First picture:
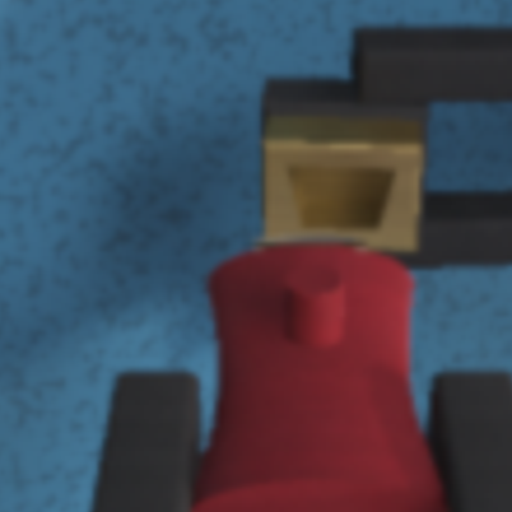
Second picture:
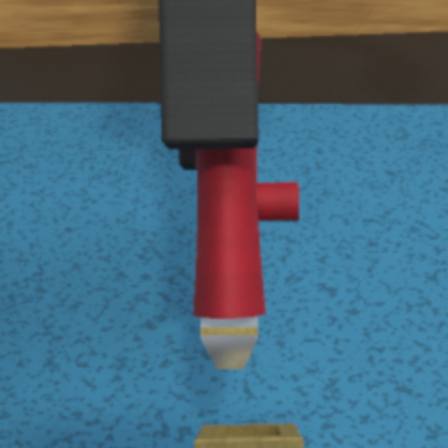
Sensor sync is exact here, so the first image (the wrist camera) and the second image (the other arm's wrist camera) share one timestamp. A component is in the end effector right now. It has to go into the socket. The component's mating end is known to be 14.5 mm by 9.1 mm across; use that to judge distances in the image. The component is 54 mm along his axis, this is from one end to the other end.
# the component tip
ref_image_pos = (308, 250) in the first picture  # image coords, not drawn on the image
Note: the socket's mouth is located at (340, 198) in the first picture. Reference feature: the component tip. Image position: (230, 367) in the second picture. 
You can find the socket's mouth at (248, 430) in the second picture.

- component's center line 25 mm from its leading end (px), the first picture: (312, 355)
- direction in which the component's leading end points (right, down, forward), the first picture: [0.00, -0.55, 0.84]
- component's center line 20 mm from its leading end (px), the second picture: (228, 247)
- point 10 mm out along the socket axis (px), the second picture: (247, 368)
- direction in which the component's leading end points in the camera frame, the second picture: [0.02, 1.00, -0.01]
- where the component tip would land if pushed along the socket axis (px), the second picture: (231, 428)
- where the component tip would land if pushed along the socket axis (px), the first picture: (312, 215)
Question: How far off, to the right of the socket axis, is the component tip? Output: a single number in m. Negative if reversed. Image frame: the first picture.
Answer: -0.004
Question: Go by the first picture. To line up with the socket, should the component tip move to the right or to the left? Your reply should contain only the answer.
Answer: right
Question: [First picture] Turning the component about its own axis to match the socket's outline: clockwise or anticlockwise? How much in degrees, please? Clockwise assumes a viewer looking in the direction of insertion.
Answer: 0.1° anticlockwise
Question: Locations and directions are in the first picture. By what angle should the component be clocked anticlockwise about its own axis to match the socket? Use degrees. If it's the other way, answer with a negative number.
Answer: +0.1
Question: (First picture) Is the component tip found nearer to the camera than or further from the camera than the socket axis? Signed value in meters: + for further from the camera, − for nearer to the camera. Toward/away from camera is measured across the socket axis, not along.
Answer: +0.003
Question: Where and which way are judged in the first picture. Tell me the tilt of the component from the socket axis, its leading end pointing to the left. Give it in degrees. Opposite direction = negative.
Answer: +4.5
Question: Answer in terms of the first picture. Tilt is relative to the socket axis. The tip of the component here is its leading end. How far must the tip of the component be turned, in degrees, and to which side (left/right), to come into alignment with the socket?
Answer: 4.5 degrees, right
